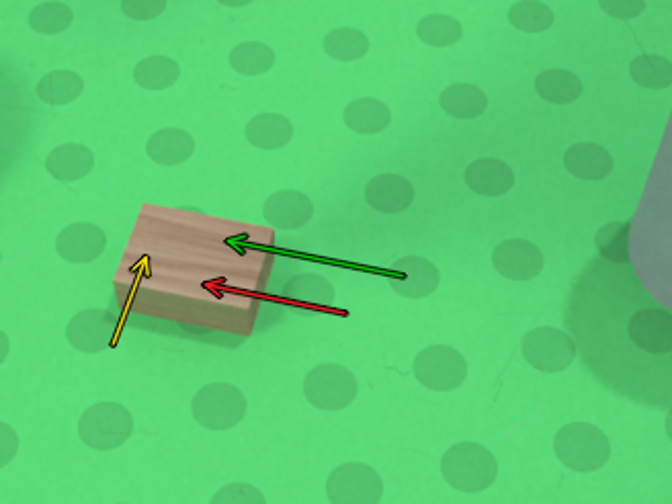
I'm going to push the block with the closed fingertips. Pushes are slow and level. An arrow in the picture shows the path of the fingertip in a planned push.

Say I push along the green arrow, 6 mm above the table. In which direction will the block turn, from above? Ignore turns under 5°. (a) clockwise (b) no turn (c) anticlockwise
c
